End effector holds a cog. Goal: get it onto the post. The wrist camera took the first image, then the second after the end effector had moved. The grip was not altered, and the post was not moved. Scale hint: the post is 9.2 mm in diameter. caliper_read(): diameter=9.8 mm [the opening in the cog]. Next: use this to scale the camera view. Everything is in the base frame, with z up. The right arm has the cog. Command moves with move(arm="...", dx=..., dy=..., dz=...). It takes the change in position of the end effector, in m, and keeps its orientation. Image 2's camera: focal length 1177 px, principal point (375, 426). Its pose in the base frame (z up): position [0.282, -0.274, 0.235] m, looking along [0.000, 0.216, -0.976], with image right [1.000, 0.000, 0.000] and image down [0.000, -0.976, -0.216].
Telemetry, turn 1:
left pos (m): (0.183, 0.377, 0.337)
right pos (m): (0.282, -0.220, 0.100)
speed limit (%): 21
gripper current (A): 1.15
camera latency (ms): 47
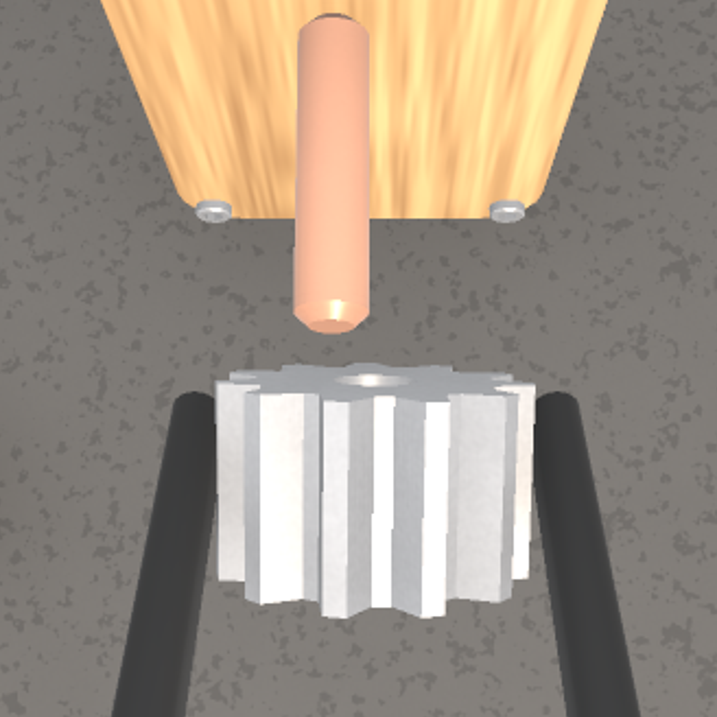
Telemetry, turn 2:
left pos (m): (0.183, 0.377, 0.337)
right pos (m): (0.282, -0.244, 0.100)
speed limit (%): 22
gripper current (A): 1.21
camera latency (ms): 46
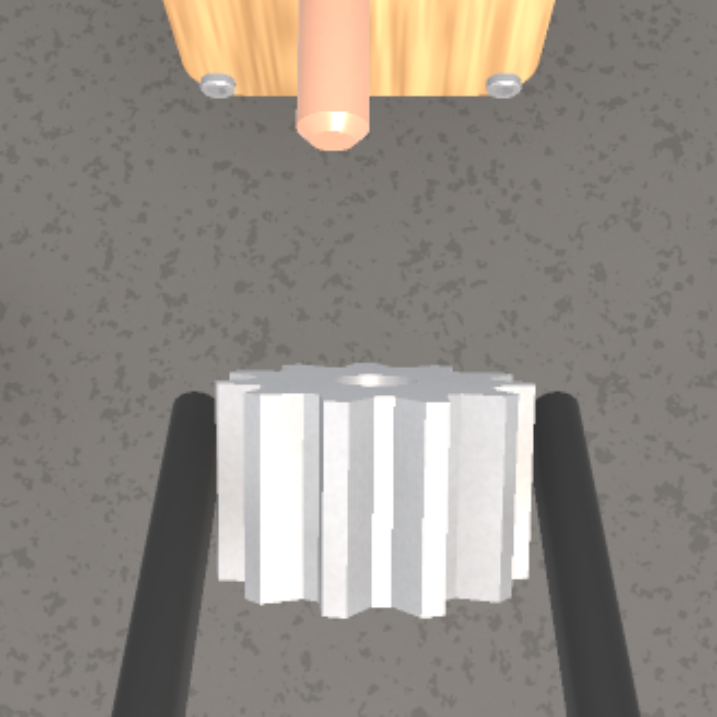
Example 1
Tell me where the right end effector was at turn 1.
(0.282, -0.220, 0.100)
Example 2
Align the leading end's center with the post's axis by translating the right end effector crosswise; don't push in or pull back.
move(arm="right", dx=-0.005, dy=0.000, dz=-0.005)
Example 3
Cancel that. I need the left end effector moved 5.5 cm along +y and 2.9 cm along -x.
move(arm="left", dx=-0.029, dy=0.055, dz=0.000)
